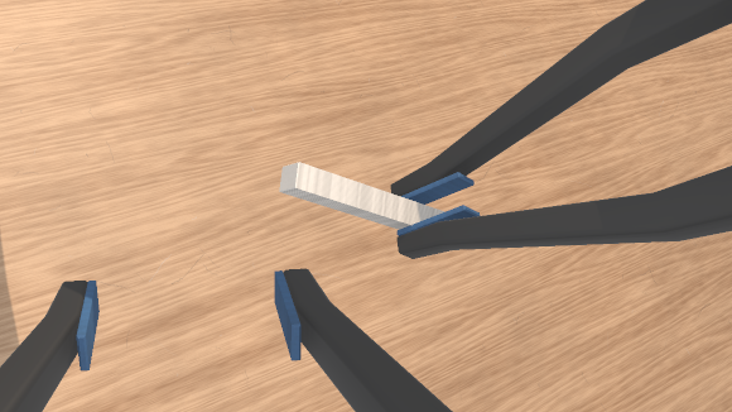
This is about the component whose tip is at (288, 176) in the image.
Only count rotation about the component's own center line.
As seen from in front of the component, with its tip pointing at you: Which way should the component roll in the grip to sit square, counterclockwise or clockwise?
Counterclockwise

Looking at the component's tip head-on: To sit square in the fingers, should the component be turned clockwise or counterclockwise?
Counterclockwise
